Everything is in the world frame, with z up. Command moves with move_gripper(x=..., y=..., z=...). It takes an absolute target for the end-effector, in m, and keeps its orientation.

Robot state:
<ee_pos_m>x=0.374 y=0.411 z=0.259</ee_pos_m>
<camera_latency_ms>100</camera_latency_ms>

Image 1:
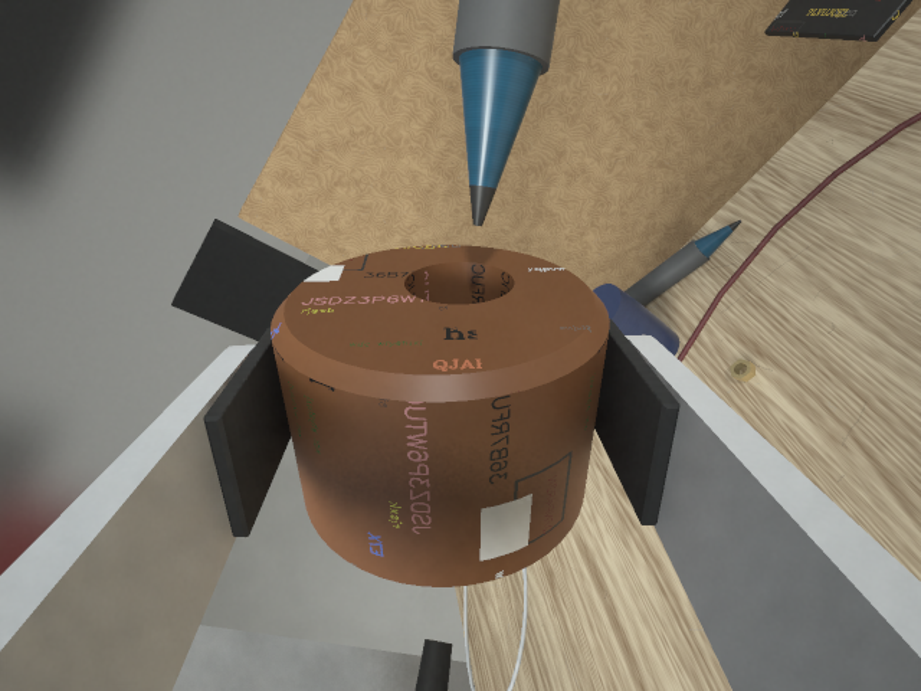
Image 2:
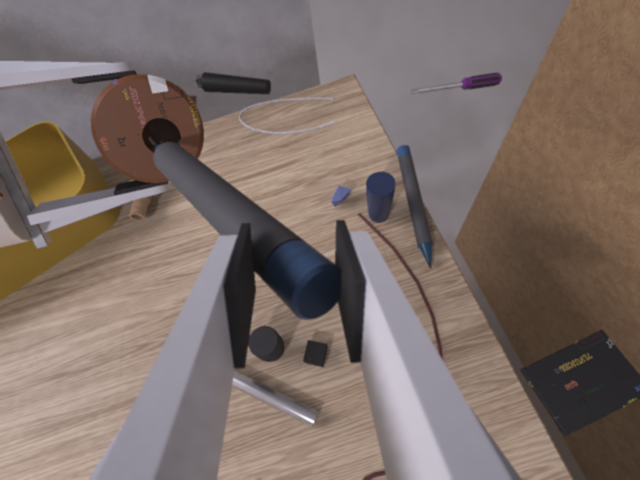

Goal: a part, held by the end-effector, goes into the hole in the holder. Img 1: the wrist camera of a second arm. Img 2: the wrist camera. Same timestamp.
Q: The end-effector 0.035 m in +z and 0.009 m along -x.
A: move_gripper(x=0.365, y=0.411, z=0.294)
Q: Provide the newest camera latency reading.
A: 100 ms
